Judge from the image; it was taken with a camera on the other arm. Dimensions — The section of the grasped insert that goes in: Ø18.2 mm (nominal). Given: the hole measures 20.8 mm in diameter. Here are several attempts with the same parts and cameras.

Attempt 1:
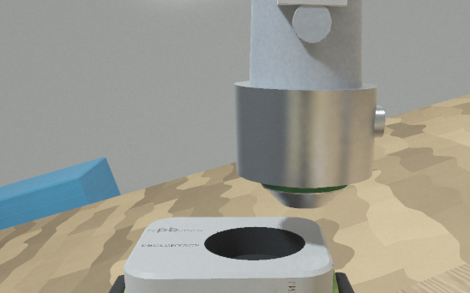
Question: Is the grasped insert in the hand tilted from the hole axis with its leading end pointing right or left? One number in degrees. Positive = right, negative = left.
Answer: 0
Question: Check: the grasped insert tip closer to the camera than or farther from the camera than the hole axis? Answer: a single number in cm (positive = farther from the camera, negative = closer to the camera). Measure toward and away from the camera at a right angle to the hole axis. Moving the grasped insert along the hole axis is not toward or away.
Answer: 0.52
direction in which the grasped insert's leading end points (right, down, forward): [-0.02, 0.93, 0.36]
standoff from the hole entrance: 0.72 cm

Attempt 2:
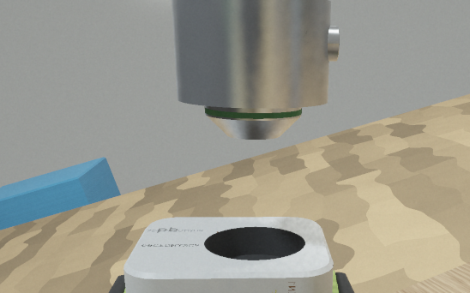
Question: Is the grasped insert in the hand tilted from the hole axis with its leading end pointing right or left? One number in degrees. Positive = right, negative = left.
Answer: 0
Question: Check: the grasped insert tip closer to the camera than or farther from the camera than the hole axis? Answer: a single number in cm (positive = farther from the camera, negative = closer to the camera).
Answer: 0.00
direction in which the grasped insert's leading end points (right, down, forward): [-0.03, 0.93, 0.36]
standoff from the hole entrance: 2.19 cm

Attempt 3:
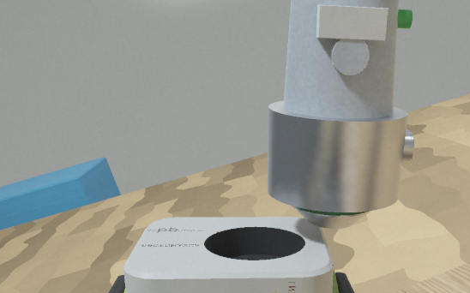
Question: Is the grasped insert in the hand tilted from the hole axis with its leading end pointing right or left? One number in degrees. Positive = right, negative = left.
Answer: -1
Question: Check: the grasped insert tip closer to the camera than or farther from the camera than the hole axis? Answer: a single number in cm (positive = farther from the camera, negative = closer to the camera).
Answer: 0.77
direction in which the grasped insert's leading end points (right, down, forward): [-0.05, 0.92, 0.40]
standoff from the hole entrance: 0.26 cm

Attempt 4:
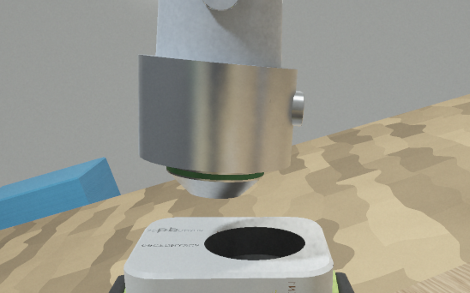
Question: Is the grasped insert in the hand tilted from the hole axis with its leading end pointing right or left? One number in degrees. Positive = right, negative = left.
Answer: -4
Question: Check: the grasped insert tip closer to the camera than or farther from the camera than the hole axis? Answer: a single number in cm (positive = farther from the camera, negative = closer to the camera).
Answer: -0.32
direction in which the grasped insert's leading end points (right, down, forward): [-0.09, 0.94, 0.33]
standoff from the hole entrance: 1.15 cm

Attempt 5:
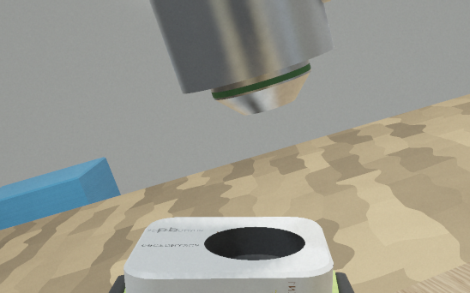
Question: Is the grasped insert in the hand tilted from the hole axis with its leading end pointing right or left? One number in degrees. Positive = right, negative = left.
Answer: 17
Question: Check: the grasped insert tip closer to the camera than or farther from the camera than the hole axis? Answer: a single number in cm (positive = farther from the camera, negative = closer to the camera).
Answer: -0.44
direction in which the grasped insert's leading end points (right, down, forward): [0.27, 0.88, 0.39]
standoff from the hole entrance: 2.79 cm

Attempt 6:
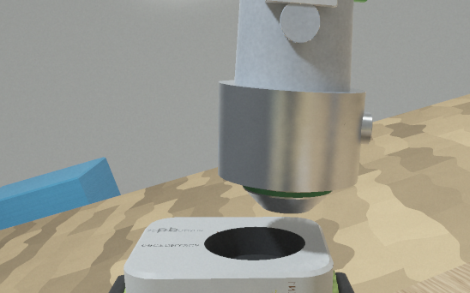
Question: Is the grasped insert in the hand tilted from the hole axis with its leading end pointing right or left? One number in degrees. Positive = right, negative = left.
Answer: -2
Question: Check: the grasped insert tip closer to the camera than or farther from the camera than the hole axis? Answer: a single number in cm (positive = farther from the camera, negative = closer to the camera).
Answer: 0.16
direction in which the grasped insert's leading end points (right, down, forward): [-0.07, 0.94, 0.35]
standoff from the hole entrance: 0.71 cm

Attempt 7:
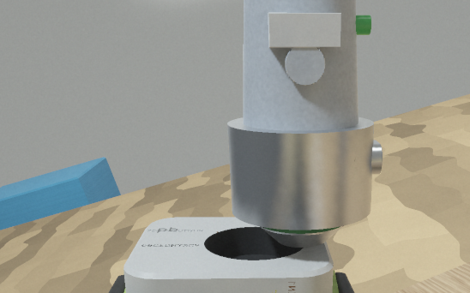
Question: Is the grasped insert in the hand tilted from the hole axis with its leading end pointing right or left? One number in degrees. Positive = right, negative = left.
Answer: 2
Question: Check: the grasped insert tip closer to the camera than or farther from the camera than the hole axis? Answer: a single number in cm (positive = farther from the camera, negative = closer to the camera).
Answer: 0.02
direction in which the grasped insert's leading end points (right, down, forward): [0.00, 0.93, 0.36]
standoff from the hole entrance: 0.06 cm

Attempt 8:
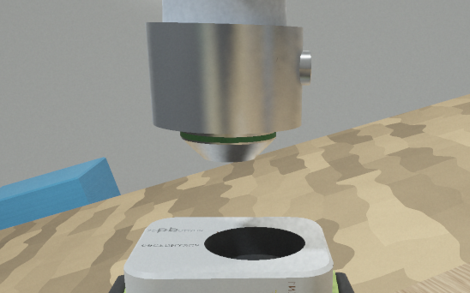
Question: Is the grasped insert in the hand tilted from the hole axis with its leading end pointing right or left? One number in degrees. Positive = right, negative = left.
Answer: 0
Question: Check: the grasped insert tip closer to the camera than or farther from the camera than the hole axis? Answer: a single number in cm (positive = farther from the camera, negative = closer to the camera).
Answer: 0.07
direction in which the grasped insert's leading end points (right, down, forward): [-0.03, 0.93, 0.36]
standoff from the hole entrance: 1.75 cm
